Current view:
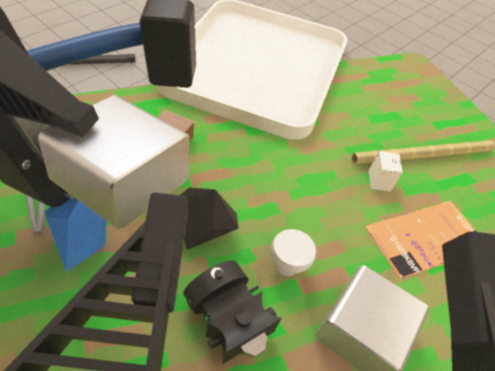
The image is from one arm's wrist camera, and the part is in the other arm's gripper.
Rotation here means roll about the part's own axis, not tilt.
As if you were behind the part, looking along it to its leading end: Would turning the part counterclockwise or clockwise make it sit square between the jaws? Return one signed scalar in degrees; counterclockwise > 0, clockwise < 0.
-15
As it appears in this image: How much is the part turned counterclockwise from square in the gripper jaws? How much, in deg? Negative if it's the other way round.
-15
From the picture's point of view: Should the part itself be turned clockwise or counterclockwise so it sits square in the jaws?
counterclockwise
